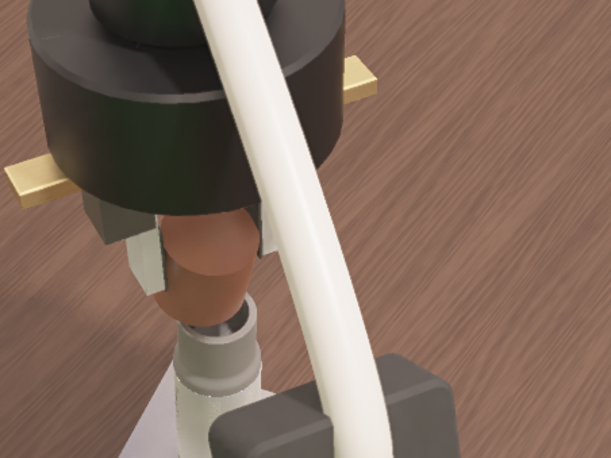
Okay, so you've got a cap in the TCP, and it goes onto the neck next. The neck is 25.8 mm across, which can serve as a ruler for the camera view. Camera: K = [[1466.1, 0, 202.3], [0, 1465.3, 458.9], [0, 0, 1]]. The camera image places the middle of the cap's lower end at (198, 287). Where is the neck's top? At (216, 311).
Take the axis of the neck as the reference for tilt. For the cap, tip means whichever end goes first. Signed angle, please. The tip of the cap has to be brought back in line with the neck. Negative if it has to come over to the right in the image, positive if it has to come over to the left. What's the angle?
-8.4°

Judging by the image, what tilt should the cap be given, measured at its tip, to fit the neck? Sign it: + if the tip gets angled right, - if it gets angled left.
8.4°

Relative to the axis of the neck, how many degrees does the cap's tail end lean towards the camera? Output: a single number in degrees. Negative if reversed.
6.4

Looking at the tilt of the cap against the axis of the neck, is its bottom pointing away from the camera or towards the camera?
away

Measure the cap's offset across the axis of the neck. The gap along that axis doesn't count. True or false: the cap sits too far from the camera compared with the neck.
True

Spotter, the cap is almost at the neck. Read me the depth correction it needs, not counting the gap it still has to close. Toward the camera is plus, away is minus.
+3.0 mm
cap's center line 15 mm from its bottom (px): (204, 259)
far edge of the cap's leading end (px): (198, 248)
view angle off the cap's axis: 35.3 degrees
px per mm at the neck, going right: 3.1
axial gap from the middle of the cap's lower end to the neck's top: 8.7 mm
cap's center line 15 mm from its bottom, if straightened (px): (197, 254)
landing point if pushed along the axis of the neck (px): (198, 304)
